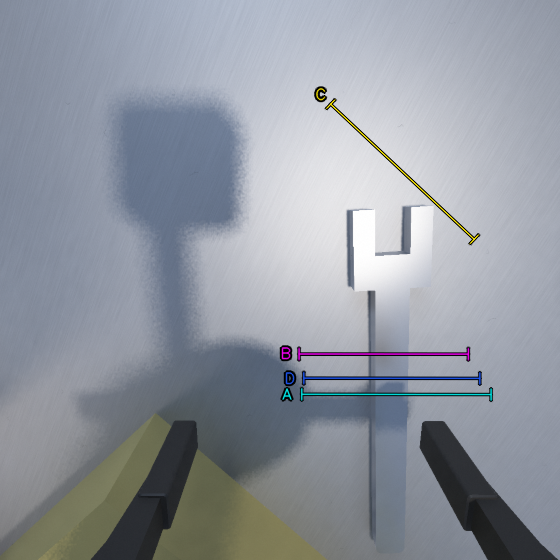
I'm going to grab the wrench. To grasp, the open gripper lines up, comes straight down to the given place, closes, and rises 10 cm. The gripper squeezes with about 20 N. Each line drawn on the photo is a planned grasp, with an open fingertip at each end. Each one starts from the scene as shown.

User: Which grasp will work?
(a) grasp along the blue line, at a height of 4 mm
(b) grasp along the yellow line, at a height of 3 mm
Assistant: (a)
